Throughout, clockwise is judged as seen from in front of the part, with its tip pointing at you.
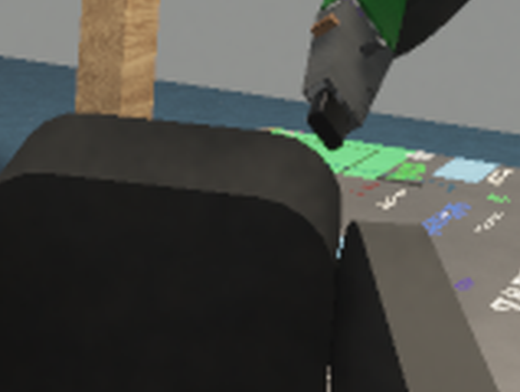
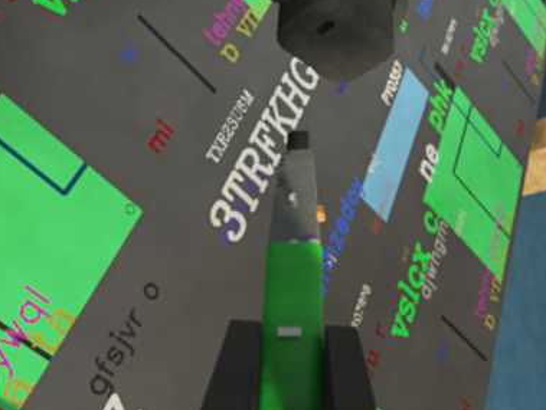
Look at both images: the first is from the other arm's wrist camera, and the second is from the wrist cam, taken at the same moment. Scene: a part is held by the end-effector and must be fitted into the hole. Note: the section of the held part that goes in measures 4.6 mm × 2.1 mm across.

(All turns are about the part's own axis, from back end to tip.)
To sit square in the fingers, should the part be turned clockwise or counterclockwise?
counterclockwise
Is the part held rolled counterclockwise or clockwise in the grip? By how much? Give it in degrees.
clockwise, 9°
